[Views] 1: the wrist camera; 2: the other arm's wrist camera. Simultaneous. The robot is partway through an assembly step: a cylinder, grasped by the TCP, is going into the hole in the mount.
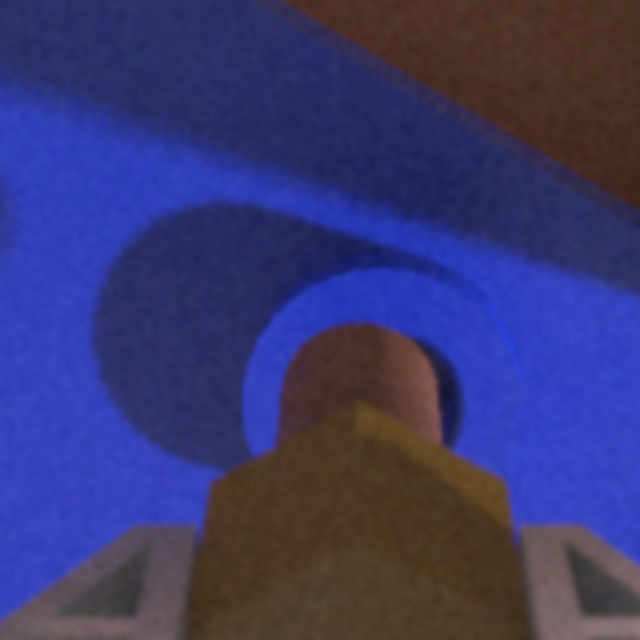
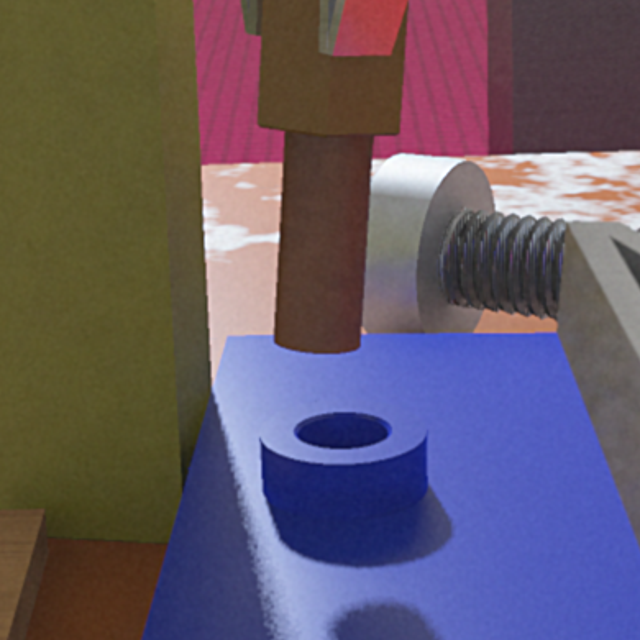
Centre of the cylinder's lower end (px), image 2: [316, 342]
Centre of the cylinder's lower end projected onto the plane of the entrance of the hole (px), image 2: [320, 439]
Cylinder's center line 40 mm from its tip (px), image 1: [358, 617]
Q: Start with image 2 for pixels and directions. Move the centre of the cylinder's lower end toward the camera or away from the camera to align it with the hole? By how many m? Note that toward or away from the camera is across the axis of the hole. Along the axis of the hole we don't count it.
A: Away, 0.0032 m
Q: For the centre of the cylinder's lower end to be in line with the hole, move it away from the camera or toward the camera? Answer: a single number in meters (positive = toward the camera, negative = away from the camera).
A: -0.0032
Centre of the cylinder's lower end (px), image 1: [358, 396]
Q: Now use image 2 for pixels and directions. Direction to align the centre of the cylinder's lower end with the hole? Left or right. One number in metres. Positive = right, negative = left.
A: 0.0033
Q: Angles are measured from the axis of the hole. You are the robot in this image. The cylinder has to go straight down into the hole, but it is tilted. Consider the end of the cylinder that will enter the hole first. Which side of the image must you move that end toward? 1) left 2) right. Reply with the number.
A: 2
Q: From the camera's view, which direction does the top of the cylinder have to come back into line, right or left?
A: Left
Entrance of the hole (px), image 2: [342, 430]
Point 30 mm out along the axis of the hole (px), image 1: [370, 503]
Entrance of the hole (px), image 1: [382, 407]
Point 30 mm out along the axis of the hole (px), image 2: [336, 230]
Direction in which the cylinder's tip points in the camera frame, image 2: [-0.04, 0.98, 0.19]
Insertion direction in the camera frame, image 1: [0.04, -0.28, 0.96]
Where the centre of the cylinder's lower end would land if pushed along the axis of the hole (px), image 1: [365, 357]
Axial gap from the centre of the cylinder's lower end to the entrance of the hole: 0.0146 m
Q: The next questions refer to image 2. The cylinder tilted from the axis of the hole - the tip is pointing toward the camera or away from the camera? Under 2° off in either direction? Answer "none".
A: Toward
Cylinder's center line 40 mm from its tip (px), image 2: [333, 59]
